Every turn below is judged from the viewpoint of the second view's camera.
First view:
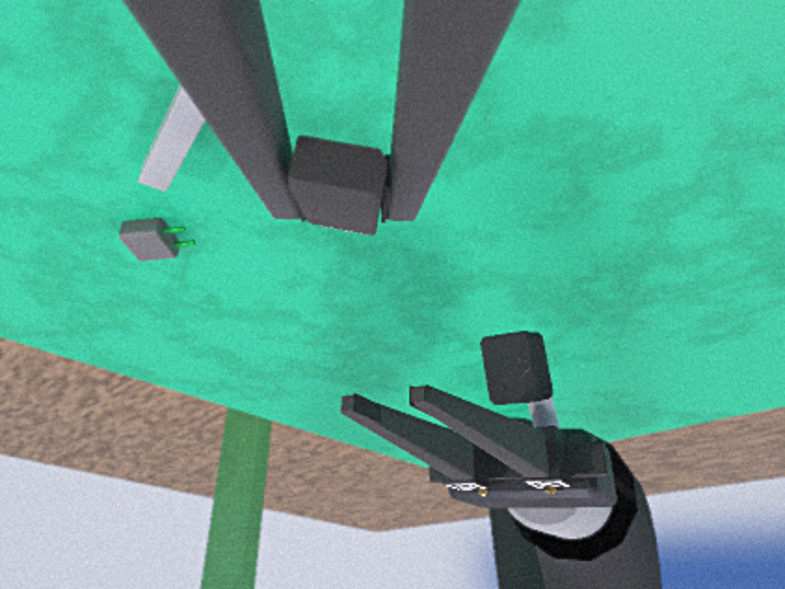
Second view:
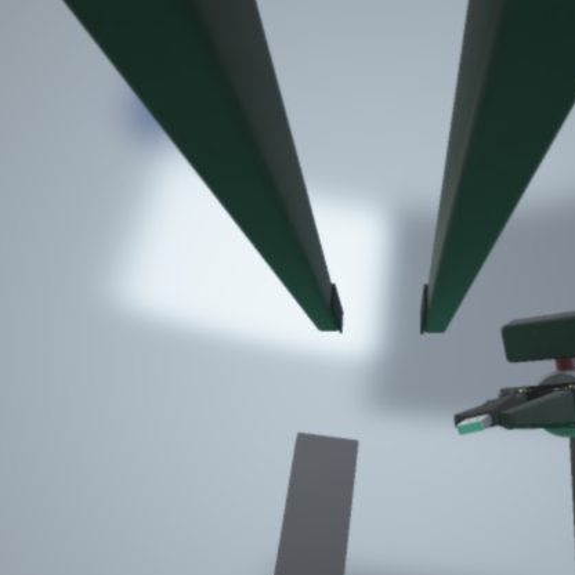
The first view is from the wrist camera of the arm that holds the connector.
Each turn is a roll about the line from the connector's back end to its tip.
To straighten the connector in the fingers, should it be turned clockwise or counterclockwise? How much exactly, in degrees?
Clockwise, 10°
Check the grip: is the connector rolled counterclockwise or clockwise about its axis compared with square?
Counterclockwise
